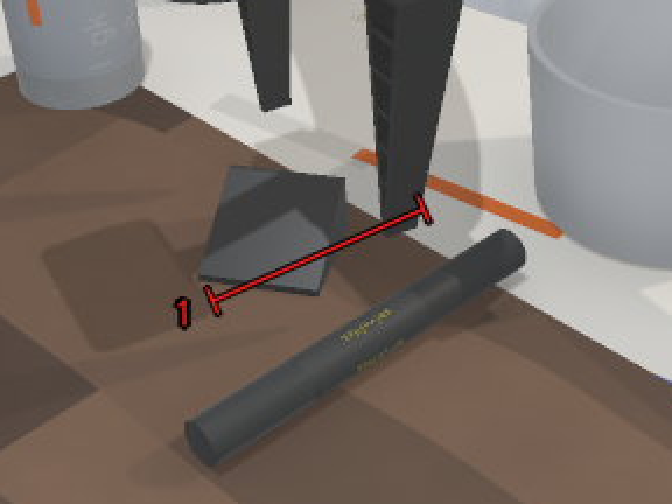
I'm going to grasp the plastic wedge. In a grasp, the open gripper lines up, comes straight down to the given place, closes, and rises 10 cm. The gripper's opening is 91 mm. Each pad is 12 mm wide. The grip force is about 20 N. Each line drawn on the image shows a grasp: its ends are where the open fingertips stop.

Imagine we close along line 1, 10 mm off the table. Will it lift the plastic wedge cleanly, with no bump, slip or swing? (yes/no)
no
